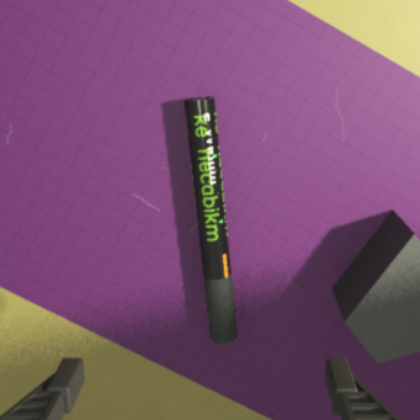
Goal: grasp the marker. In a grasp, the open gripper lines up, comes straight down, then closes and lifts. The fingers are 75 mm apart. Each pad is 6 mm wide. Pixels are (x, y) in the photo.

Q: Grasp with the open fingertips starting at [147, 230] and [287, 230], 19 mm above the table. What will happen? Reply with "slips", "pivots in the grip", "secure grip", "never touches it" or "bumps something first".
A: never touches it
